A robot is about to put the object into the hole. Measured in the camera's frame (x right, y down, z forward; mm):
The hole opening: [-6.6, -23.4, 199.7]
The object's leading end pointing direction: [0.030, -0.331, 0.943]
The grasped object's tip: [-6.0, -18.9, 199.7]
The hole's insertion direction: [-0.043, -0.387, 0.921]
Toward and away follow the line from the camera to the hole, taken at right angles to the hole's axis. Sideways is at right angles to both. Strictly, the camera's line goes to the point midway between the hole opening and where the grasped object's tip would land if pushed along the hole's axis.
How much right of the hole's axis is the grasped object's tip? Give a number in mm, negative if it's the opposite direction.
0.4
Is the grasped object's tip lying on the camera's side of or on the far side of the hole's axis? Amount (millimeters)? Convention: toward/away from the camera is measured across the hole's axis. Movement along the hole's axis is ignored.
far side, 4.2 mm
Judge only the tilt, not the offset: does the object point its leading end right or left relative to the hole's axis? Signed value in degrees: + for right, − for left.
4
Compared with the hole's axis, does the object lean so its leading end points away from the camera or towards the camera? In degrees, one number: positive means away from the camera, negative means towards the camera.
4
